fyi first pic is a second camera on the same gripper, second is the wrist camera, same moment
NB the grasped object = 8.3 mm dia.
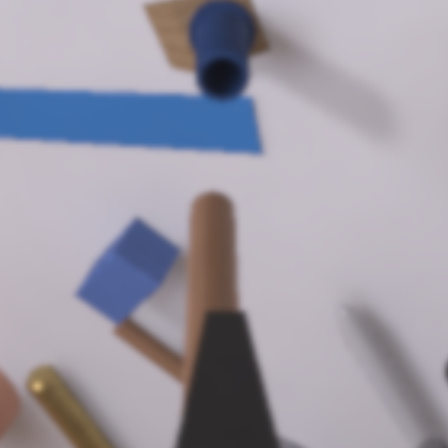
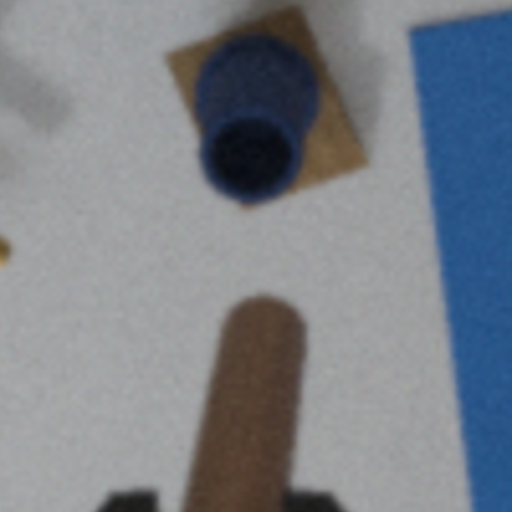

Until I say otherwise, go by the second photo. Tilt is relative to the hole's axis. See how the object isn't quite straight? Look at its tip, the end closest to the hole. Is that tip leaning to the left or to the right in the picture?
Right
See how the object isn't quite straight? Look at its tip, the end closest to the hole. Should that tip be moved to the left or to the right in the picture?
Left
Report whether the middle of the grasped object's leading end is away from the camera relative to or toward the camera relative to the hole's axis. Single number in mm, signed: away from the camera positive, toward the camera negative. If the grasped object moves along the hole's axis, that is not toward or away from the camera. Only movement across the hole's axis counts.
+1.7
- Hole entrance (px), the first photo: (222, 77)
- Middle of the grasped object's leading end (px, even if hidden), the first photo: (212, 209)
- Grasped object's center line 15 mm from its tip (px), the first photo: (212, 257)
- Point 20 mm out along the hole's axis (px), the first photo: (222, 121)
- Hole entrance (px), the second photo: (250, 155)
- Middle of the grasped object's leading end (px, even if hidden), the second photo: (264, 333)
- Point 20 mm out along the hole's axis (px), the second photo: (245, 213)
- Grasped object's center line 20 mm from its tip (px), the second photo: (248, 428)
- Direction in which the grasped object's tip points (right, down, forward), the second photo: [0.00, -0.43, 0.90]
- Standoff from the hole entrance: 47.7 mm
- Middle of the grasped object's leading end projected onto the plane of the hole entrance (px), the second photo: (274, 171)
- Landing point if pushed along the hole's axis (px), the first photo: (213, 88)
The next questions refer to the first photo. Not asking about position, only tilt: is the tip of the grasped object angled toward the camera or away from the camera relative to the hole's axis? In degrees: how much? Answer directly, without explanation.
3° away
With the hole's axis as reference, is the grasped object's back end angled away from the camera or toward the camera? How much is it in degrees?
3° toward
